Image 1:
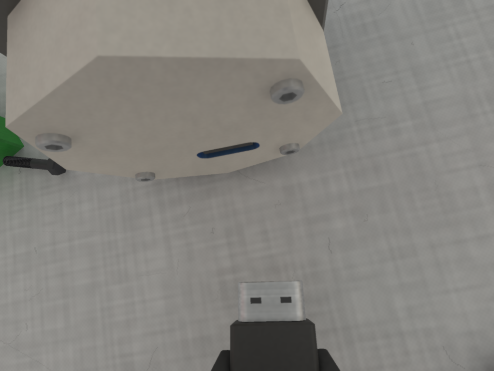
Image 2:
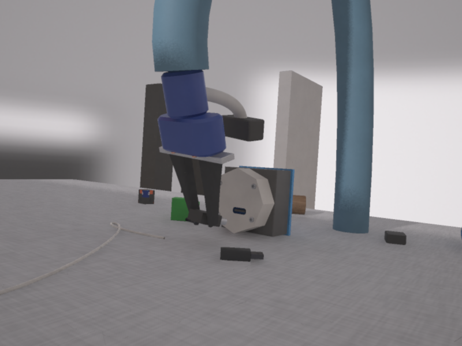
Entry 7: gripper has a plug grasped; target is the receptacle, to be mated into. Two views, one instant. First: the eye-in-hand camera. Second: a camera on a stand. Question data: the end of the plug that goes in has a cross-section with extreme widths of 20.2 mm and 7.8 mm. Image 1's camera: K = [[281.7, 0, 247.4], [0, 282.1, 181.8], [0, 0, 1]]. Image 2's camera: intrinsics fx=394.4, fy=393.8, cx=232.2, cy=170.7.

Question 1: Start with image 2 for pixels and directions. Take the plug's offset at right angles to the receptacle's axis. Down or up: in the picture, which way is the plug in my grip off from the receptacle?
down
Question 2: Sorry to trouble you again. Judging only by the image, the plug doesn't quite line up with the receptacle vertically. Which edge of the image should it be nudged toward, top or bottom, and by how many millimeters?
Top, 8.8 mm
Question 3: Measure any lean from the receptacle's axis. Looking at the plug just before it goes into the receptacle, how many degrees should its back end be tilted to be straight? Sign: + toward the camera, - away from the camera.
+3°
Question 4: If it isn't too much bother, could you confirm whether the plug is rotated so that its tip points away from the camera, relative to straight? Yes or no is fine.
No
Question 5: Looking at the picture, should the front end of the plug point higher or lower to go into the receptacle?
higher
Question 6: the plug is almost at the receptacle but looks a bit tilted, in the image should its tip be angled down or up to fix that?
its tip should be angled up.
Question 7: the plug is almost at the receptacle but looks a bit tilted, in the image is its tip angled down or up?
its tip is angled down.
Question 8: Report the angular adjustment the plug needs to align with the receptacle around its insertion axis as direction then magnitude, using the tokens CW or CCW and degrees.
CCW 6
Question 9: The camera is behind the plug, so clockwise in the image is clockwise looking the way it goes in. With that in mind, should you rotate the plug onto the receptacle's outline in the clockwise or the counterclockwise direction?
Rotate it in the counterclockwise direction.
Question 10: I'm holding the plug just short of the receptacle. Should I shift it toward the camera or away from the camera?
I should shift it away from the camera.
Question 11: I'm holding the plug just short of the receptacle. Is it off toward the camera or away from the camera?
It's off toward the camera.
